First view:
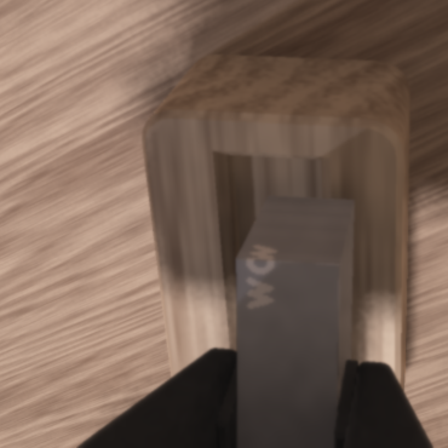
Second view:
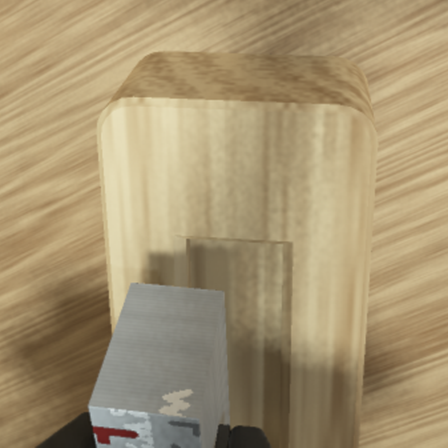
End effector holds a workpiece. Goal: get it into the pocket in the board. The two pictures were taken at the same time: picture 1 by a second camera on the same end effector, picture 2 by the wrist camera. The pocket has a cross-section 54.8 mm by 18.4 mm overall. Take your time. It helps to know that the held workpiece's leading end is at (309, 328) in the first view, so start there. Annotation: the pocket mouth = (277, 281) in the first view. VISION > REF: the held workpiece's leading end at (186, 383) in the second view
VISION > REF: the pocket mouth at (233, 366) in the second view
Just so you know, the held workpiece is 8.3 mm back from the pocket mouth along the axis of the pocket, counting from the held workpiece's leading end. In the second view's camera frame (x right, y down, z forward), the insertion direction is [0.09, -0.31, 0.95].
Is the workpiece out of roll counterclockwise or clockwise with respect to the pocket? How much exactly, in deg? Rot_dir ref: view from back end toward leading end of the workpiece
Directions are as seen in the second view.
Clockwise, 1 deg

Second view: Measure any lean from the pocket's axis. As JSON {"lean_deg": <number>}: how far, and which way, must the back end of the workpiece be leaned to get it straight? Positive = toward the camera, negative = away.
{"lean_deg": 11}

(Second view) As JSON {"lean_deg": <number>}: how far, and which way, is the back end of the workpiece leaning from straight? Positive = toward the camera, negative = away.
{"lean_deg": -11}

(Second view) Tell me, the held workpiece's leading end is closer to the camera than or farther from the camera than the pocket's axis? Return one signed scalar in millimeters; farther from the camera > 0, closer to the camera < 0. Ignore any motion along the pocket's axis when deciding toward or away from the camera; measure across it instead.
-2

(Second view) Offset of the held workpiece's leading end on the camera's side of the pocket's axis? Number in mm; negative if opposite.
2
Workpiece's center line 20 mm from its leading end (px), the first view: (289, 406)
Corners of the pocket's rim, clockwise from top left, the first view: (223, 160), (319, 165), (326, 388), (241, 381)
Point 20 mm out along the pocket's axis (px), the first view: (250, 365)
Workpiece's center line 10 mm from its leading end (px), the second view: (174, 436)
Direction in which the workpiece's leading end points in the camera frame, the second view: [0.12, -0.49, 0.86]
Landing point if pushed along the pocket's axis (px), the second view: (194, 351)
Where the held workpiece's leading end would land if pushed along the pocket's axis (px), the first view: (317, 295)

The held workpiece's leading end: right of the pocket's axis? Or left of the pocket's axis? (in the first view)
Right

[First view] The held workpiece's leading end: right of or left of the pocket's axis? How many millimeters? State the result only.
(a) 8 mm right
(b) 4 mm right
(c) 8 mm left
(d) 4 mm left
a
